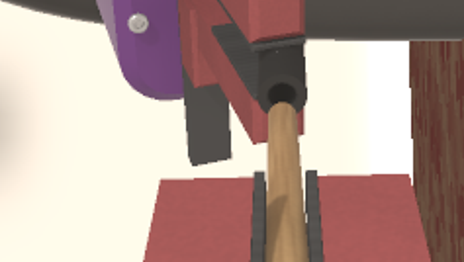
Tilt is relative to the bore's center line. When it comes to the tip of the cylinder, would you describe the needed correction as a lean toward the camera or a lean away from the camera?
Toward

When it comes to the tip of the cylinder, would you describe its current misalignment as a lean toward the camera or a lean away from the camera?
Away

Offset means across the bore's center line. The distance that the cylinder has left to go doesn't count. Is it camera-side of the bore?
Yes.
